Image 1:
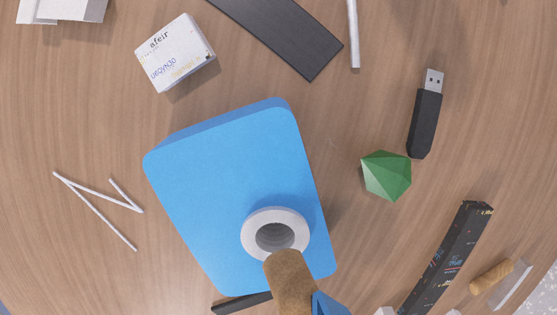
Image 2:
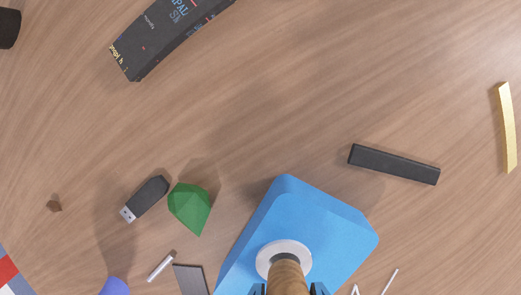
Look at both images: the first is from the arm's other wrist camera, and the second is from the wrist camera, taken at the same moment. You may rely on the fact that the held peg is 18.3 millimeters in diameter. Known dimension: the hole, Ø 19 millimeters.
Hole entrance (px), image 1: (275, 238)
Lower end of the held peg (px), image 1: (280, 257)
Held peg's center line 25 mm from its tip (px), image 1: (301, 307)
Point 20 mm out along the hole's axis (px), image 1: (276, 269)
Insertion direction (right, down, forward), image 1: [-0.02, -0.38, 0.92]
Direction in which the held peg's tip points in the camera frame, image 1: [-0.32, -0.58, 0.75]
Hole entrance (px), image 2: (284, 264)
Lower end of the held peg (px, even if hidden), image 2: (285, 273)
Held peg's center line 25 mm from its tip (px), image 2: (287, 292)
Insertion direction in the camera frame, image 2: [0.06, -0.24, 0.97]
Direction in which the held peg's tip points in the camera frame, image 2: [0.08, 0.16, 0.98]
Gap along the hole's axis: 10.7 mm
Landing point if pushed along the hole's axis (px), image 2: (284, 260)
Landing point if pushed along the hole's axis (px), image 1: (279, 242)

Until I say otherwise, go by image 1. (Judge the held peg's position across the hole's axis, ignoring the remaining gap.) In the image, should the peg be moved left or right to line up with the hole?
Left

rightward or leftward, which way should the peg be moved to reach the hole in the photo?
leftward

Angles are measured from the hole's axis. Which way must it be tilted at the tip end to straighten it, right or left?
right

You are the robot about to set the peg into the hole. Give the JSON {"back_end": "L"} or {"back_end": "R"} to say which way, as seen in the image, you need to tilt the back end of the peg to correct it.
{"back_end": "L"}

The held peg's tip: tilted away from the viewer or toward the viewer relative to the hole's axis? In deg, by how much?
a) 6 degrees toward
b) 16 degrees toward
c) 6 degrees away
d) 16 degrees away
b

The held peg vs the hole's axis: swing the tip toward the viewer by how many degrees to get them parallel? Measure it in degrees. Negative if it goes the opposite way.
-16

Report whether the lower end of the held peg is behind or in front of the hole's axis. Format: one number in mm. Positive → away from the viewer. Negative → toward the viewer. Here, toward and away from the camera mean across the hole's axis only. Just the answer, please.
2.3

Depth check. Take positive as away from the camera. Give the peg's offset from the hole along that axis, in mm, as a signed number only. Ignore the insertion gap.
+2.3
